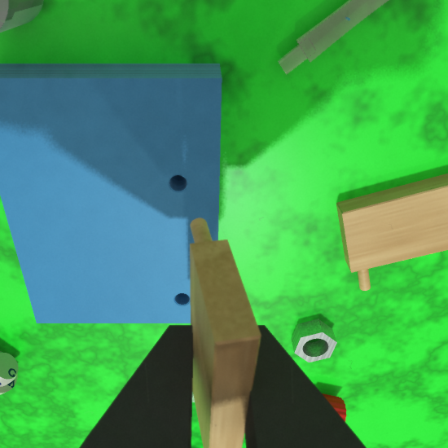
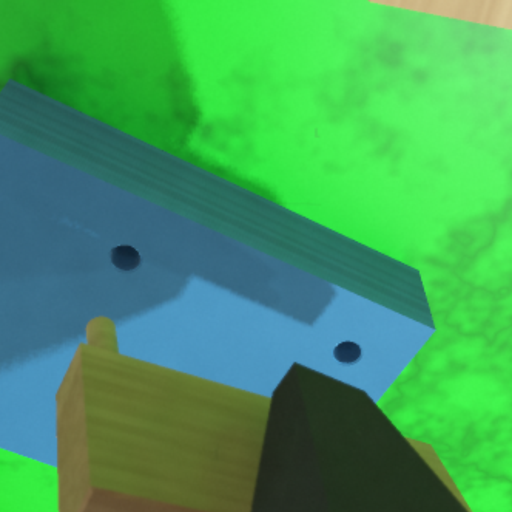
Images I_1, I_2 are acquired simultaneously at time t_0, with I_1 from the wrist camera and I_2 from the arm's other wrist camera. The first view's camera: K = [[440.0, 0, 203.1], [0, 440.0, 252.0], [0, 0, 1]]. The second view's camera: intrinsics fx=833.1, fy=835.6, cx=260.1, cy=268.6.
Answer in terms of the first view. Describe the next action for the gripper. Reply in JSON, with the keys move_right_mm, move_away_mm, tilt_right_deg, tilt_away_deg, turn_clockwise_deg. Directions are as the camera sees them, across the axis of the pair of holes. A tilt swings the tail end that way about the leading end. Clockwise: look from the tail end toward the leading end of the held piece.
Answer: {"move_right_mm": -5.8, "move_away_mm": 3.0, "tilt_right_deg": -11, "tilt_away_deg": -8, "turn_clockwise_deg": 0}

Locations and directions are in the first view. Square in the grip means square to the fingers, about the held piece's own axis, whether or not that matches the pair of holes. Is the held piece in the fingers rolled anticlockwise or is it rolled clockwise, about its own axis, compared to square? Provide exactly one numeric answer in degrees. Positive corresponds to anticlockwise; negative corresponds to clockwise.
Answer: -1
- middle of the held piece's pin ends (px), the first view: (197, 286)
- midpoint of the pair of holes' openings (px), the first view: (180, 246)
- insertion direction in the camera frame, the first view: [0.00, -0.55, 0.83]
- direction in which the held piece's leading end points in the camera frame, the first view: [-0.19, -0.67, 0.72]
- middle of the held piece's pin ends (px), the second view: (239, 368)
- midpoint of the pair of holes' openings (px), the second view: (240, 308)
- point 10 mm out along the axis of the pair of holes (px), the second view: (239, 342)
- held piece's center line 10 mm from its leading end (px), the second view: (254, 408)
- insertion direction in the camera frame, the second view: [0.00, -0.55, 0.83]
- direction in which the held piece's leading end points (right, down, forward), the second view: [-0.22, -0.46, 0.86]
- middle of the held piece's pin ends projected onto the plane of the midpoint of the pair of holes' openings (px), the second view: (242, 278)
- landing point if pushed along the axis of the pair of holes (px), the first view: (198, 239)
